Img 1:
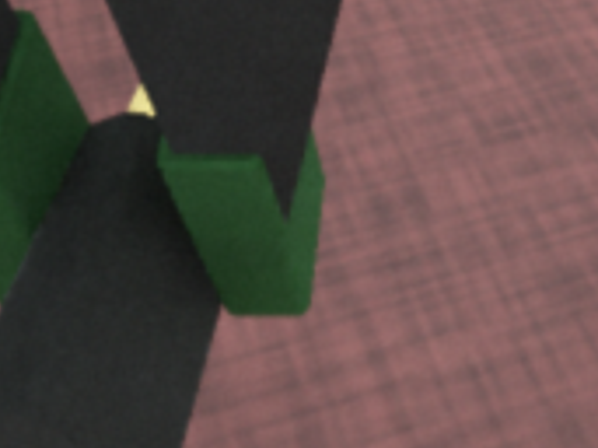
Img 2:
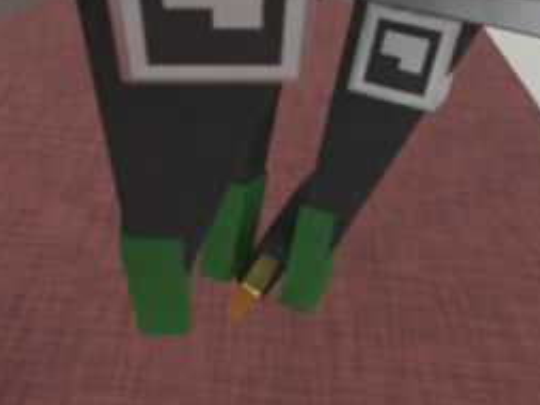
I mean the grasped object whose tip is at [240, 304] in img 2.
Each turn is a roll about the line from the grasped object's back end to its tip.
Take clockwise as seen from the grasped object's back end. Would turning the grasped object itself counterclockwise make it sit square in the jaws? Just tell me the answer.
no
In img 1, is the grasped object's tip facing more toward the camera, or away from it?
away
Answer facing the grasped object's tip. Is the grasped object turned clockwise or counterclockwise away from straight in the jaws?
clockwise
